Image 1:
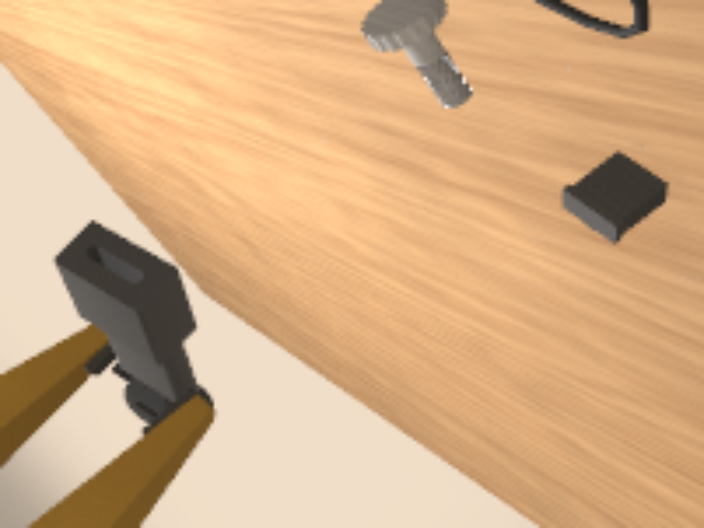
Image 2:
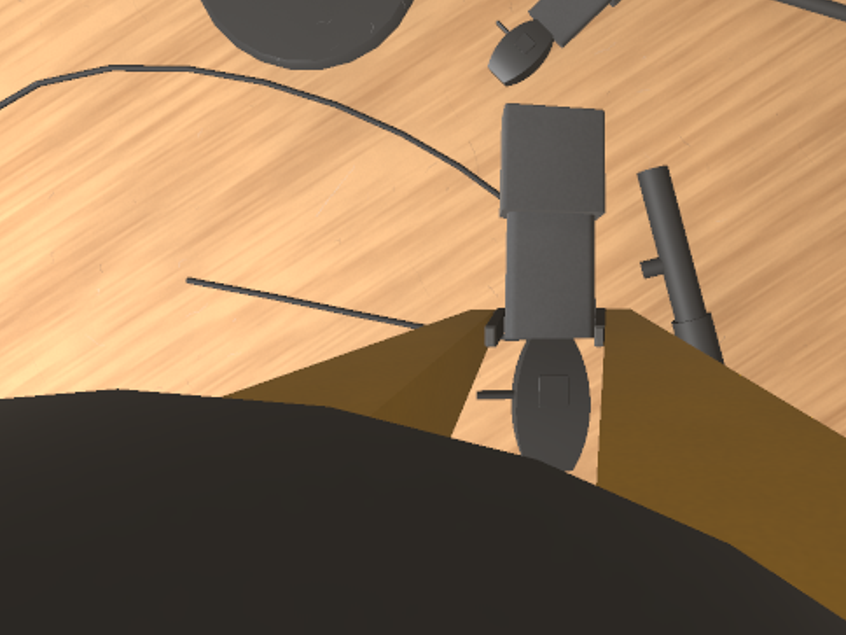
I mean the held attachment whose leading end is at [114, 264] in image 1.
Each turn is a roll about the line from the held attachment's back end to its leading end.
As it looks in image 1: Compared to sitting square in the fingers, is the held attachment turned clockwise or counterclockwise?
counterclockwise
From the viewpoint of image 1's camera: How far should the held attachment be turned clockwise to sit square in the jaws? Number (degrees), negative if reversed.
14
